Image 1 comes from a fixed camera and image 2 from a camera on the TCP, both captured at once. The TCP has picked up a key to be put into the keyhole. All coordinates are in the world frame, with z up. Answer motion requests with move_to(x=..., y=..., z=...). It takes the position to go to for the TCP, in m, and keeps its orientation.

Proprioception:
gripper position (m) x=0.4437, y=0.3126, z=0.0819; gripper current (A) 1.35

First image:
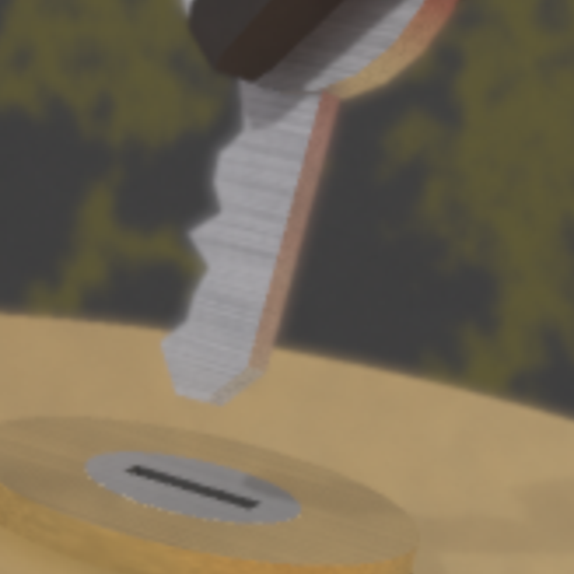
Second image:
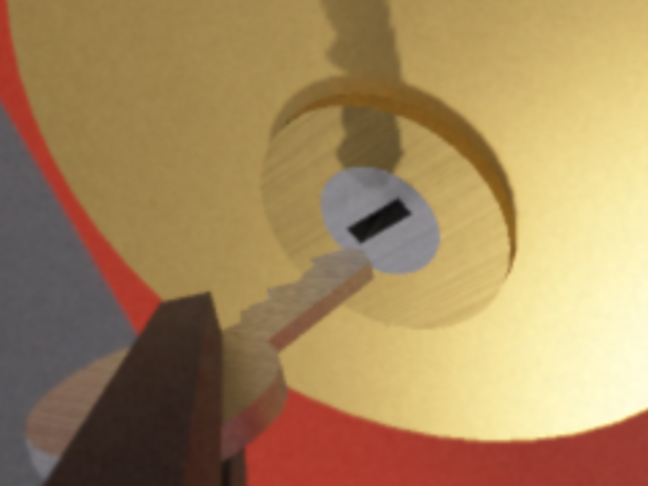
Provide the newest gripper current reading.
1.35 A
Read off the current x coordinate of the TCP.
0.4437 m
